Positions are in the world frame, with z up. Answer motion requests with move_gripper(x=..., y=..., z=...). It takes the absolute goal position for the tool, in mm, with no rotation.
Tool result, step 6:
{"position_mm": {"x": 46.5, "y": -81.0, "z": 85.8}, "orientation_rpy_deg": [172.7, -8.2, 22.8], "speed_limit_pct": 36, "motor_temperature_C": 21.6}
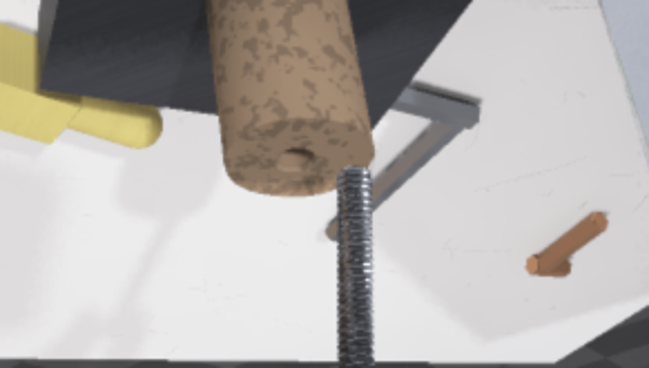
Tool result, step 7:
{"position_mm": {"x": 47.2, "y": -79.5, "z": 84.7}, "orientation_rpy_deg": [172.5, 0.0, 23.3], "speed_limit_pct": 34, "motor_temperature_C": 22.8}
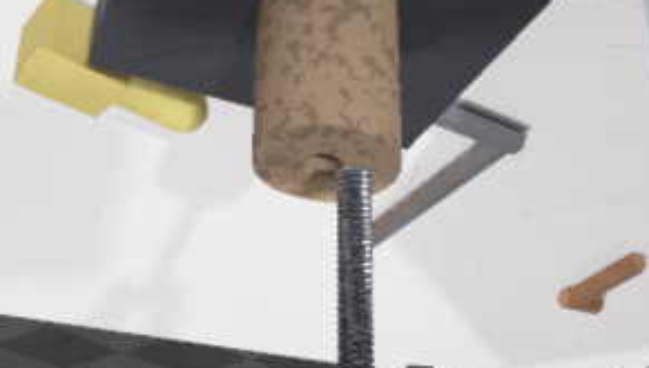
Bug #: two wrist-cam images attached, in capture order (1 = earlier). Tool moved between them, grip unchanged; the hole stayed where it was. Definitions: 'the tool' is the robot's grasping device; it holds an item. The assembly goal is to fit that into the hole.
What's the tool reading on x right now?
47.2 mm
